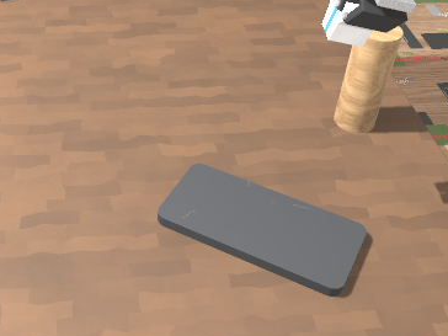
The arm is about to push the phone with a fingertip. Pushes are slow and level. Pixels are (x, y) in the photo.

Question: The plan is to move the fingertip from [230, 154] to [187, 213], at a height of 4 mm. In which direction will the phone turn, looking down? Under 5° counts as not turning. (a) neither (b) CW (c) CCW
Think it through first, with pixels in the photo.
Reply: In the photo, it goes mostly down.
The center of mass is at [260, 224].
The push's line passes left of the center of mass.
Pushing down, left of the center of mass, turns it counterclockwise.
Answer: c
